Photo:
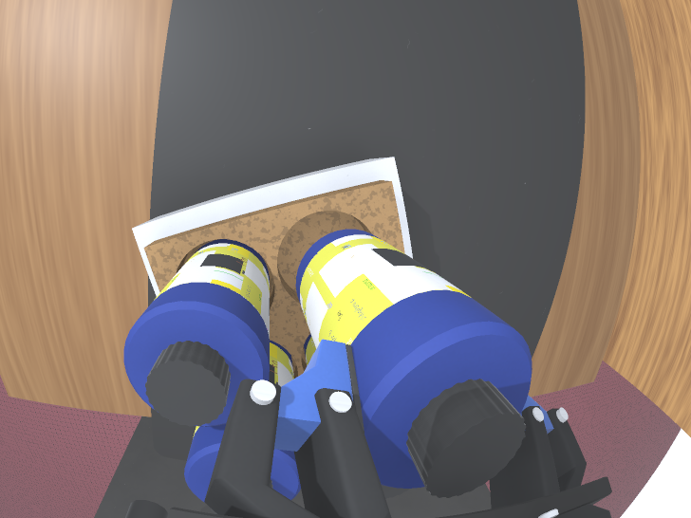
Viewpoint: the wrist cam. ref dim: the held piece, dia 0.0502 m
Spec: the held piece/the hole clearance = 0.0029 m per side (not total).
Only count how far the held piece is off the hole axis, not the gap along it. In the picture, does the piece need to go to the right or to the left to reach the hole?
It needs to go to the left.
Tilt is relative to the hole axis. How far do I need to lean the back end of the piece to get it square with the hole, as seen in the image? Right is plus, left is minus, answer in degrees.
-3°
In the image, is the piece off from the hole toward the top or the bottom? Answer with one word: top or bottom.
bottom
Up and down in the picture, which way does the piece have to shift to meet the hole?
Up
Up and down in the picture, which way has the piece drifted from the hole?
Down
